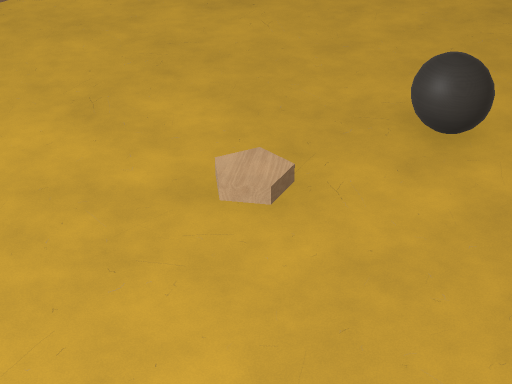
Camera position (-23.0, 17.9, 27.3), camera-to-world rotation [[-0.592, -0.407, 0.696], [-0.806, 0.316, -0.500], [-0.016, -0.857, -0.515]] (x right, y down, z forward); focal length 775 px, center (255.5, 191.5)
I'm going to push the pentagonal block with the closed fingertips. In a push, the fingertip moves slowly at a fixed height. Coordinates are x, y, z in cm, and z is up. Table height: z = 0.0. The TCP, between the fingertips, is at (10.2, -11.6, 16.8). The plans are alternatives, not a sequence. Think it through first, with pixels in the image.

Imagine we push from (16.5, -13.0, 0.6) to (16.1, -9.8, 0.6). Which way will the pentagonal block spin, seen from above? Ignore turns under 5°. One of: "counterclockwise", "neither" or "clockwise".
Center of mass: (251, 175)
Path: (282, 151) to (250, 166)
Looking along the push, its line passes 1.3 cm right of the center of mass.
Pushing on the right turns it counterclockwise.
Answer: counterclockwise

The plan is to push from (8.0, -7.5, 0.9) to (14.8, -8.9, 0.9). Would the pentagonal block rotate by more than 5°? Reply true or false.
Center of mass: (251, 175)
Path: (297, 223) to (251, 173)
The line of the push goes through the center of mass.
That leaves almost no lever to turn it.
Answer: false
